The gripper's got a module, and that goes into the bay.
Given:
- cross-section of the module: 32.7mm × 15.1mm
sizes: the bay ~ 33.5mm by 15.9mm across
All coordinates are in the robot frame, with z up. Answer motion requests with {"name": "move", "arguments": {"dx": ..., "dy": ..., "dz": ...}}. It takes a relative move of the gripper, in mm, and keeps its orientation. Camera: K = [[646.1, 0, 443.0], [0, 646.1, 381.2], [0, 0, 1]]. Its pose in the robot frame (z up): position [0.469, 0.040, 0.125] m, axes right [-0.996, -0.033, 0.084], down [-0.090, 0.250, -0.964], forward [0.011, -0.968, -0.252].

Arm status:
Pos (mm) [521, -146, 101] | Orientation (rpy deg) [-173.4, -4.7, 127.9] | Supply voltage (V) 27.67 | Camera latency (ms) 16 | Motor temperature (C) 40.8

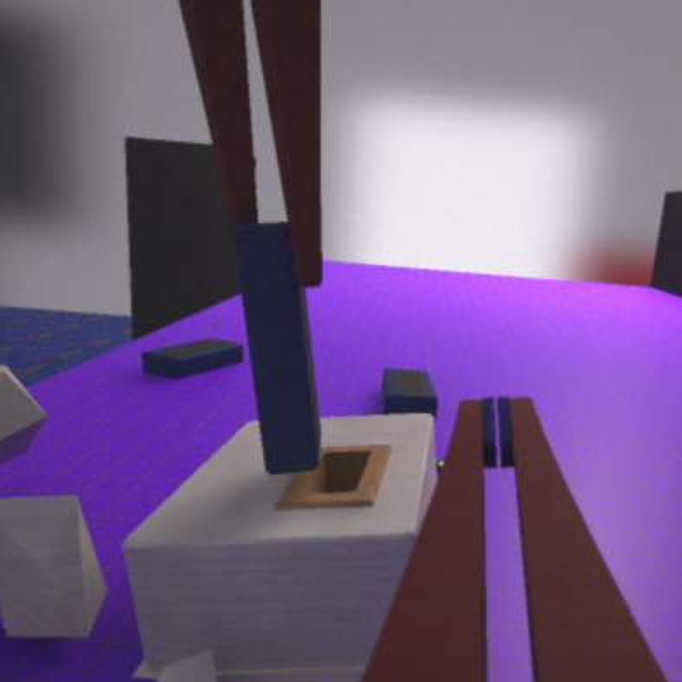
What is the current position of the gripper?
[521, -146, 101]
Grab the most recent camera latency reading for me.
16 ms
